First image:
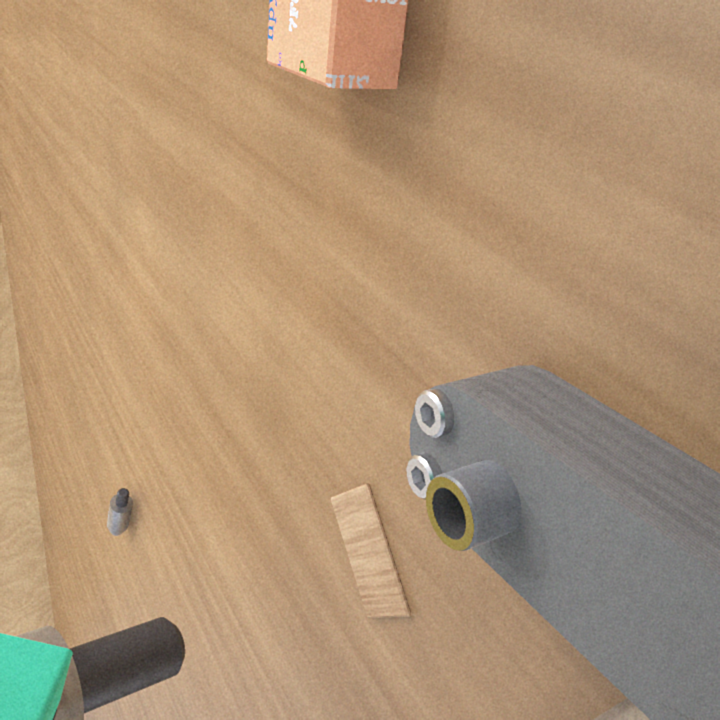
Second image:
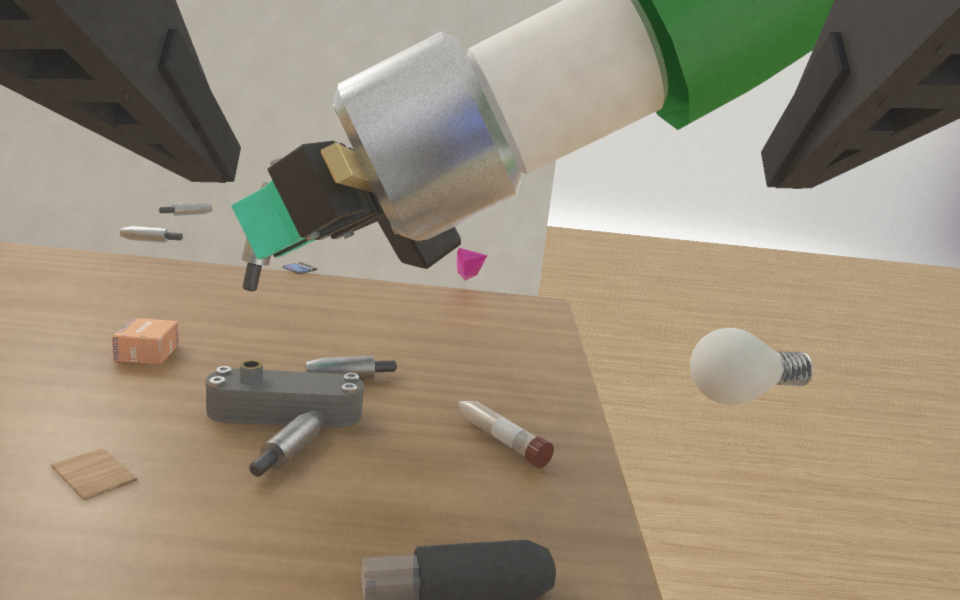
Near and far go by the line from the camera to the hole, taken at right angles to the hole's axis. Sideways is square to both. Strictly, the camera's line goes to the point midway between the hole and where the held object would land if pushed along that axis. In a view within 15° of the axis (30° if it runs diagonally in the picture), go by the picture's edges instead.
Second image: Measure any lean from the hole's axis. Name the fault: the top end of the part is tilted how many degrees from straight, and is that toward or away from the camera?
9 degrees away from the camera
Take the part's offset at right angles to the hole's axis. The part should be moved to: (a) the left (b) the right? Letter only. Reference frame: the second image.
b
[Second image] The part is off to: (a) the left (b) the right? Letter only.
a
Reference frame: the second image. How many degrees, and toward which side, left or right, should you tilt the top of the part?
11 degrees, left
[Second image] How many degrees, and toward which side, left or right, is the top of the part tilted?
11 degrees, right
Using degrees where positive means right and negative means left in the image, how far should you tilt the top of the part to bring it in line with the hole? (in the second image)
-11°
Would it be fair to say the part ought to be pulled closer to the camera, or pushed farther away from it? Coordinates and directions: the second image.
pushed
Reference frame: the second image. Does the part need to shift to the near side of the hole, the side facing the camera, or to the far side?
far
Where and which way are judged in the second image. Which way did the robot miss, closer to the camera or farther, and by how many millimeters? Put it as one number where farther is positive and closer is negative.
-4 mm
